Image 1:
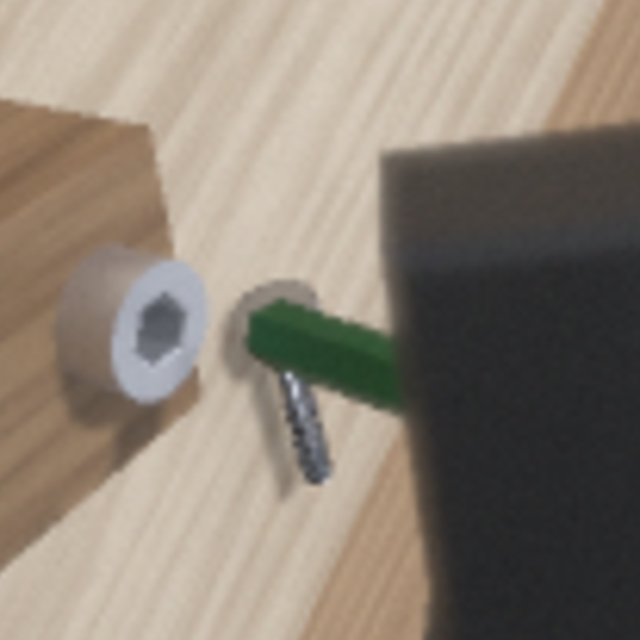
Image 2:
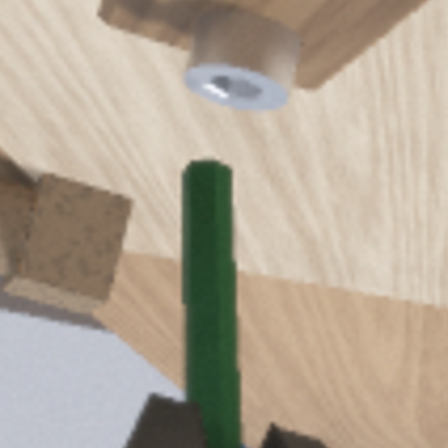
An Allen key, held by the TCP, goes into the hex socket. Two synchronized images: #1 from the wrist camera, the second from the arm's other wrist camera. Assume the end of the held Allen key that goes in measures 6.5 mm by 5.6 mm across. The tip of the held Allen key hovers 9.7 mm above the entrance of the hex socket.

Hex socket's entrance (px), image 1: [161, 330]
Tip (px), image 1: [270, 331]
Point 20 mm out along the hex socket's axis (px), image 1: [334, 377]
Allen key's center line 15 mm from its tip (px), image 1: [367, 365]
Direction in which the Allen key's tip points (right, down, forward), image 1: [-0.63, -0.06, 0.77]
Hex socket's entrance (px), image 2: [235, 88]
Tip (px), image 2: [206, 169]
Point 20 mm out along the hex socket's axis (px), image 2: [198, 242]
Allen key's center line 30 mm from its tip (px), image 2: [212, 398]
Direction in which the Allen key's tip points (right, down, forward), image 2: [0.01, -0.89, 0.46]
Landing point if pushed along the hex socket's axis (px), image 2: [223, 97]
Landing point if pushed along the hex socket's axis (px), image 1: [190, 311]
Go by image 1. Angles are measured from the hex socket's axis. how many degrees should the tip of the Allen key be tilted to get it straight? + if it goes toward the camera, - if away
+19°
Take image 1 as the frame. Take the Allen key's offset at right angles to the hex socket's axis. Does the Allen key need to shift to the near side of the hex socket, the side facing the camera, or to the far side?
near
